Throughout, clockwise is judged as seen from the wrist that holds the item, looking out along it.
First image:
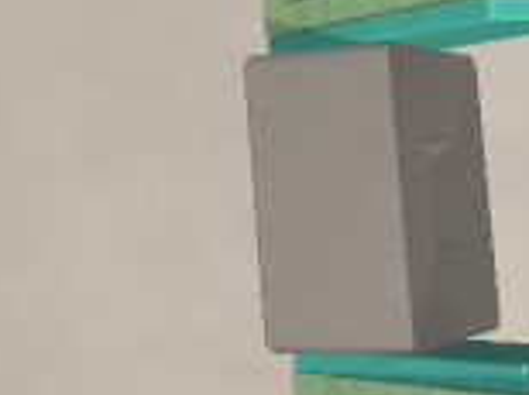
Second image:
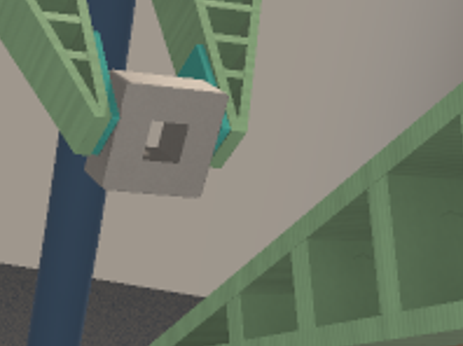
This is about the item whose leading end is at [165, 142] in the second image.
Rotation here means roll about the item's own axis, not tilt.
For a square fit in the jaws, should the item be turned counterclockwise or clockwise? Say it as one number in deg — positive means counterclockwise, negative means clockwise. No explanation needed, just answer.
0
